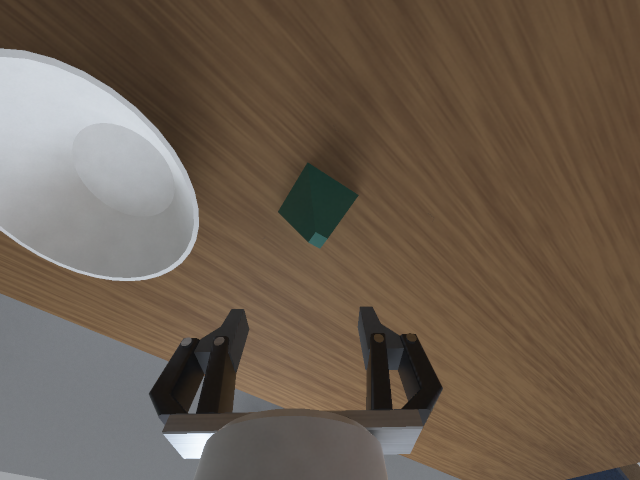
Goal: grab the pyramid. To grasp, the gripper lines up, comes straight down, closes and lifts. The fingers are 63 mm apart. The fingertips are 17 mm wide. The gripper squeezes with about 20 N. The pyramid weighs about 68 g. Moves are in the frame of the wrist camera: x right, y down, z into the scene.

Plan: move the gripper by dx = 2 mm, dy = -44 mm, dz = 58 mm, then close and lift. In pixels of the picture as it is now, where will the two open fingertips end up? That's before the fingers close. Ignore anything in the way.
(271, 240) and (349, 239)

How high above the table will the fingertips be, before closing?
40 mm

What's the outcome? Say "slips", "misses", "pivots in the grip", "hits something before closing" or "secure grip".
slips

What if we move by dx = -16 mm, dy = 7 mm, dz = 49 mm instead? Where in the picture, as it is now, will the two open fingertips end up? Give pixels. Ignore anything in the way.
(245, 307) and (327, 306)

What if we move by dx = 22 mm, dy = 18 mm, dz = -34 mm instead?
(273, 389) and (423, 386)

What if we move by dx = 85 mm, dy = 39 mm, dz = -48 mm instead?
(440, 471) and (614, 467)

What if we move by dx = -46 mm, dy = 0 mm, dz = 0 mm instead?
(165, 318) and (277, 316)

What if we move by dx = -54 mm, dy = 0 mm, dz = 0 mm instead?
(151, 319) and (263, 317)

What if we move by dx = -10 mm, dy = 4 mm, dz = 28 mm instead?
(245, 311) and (337, 309)

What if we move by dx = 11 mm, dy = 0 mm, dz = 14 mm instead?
(271, 311) and (372, 309)

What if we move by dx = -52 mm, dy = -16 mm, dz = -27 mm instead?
(112, 304) and (252, 302)
